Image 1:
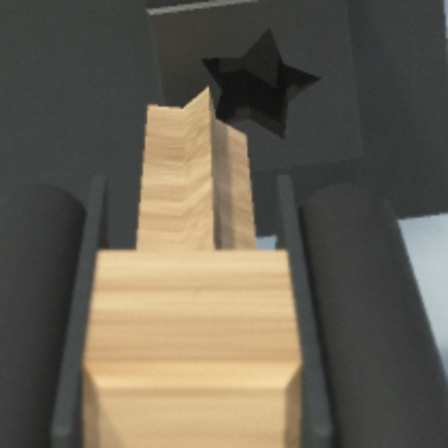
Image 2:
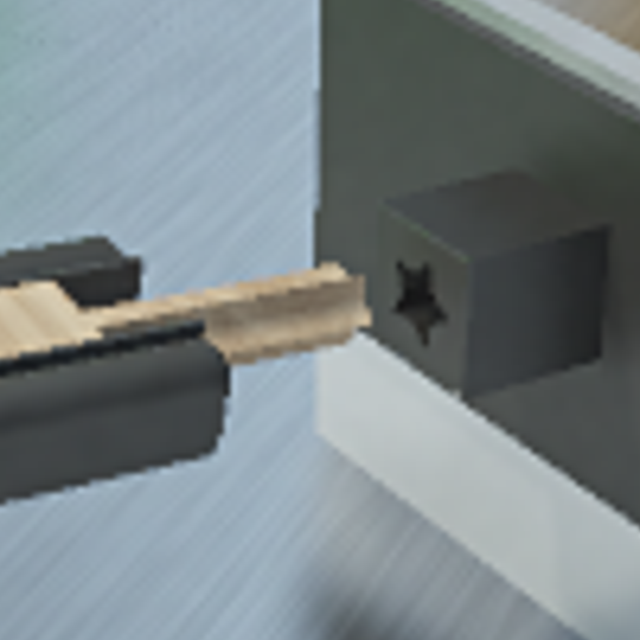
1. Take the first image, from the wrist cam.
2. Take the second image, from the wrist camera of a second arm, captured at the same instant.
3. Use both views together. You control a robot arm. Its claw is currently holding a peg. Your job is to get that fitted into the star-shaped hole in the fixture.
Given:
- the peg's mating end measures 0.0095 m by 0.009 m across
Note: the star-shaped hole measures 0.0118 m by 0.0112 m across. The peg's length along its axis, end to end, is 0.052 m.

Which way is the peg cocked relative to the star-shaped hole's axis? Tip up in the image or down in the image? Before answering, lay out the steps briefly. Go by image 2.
Tip at (351, 302)
10 mm back along its center line: (279, 316)
If it were straight, that would be at (279, 321)
The difference has a component of 4.6 px up in the image
At about 8.62 px/mm, that's 4.6 / 8.62 = 0.5 mm
Its rear end leans asin(0.5 / 10) = 3° that way, so its tip points down in the image
=> down
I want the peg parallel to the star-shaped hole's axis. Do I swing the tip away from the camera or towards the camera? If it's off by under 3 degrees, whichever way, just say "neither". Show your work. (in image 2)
Tip at (351, 302)
10 mm back along its center line: (279, 316)
If it were straight, that would be at (279, 321)
The difference has a component of 1.1 px towards the camera
At about 4.18 px/mm, that's 1.1 / 4.18 = 0.3 mm
Its rear end leans asin(0.3 / 10) = 2° that way, so its tip points away from the camera
=> neither
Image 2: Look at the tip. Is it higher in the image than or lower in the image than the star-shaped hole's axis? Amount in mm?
1.9 mm higher
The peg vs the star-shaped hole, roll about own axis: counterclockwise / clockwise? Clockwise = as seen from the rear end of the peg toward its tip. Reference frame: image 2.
clockwise
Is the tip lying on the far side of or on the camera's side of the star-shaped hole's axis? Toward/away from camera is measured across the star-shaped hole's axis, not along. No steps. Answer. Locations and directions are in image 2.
far side
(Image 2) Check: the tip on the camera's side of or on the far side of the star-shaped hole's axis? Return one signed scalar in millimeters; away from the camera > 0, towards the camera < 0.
6.5
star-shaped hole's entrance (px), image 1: (257, 86)
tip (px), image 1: (191, 135)
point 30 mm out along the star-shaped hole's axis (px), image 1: (278, 242)
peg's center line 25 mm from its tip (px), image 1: (191, 256)
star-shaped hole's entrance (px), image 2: (418, 301)
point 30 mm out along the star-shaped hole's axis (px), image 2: (197, 360)
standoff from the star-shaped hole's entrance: 5.1 mm
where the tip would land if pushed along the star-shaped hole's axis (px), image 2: (386, 293)
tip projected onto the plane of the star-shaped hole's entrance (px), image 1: (191, 112)
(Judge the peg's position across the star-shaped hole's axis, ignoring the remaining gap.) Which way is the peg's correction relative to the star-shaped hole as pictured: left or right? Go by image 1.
Right
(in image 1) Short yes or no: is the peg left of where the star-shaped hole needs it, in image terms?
Yes
